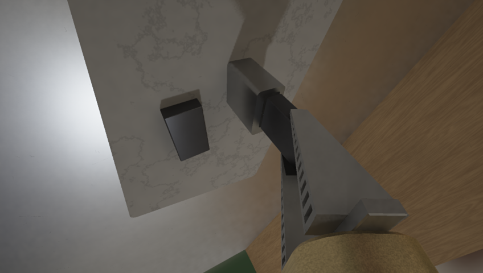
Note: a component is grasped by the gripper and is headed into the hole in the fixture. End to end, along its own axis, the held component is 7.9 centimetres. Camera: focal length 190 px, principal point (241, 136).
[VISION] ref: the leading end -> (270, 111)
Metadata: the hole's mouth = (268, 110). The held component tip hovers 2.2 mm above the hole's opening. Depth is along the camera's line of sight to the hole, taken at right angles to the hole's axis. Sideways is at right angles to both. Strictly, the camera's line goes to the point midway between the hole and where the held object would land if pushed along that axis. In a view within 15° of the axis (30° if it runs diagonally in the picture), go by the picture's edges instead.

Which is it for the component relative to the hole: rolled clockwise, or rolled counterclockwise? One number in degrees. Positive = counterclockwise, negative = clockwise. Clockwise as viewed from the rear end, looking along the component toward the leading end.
0
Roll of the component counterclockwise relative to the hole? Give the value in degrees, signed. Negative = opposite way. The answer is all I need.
0
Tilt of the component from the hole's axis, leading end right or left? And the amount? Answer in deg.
right, 1°
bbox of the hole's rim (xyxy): [258, 91, 280, 127]
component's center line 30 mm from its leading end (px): (288, 131)
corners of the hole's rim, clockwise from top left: (264, 95), (280, 91), (271, 123), (258, 127)
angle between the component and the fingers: 31°
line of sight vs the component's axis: 56°
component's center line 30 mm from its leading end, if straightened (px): (288, 131)
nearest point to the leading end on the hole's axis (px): (270, 111)
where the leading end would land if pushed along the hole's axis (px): (269, 110)
